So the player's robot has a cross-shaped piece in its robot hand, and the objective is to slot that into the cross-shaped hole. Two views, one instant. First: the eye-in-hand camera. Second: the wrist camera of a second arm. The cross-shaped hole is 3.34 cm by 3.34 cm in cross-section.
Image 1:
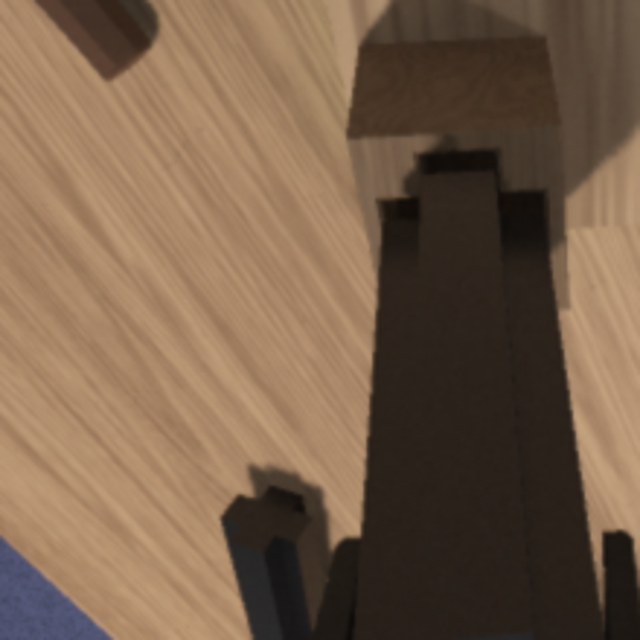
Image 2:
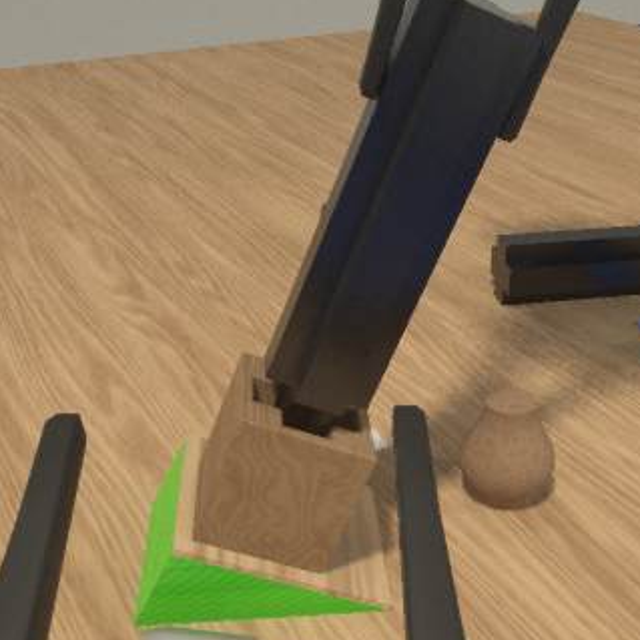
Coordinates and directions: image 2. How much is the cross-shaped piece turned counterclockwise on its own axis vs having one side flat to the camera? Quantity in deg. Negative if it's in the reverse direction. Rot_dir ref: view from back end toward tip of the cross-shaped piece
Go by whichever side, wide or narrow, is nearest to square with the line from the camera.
14
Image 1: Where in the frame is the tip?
(467, 248)
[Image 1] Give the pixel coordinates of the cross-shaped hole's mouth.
(467, 231)
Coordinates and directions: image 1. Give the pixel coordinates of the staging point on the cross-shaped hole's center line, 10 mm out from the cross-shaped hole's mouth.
(467, 256)
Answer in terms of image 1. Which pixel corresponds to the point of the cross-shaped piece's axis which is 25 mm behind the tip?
(470, 318)
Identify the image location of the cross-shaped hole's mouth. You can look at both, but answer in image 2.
(307, 403)
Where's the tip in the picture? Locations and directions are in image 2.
(315, 382)
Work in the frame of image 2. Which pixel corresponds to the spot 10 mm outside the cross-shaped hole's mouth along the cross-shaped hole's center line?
(318, 376)
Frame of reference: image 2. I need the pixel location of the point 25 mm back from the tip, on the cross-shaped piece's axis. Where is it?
(347, 311)
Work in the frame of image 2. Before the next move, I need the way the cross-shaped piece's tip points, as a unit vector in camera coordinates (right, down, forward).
[-0.39, 0.79, 0.48]
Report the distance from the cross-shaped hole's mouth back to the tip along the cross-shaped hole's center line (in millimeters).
7.4
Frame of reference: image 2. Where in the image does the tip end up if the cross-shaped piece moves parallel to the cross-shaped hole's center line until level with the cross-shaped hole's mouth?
(307, 402)
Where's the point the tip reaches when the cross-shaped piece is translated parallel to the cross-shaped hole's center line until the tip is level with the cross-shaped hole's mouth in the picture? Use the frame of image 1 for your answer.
(466, 229)
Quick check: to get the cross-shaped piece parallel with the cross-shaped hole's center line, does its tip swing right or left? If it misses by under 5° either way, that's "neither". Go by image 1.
neither
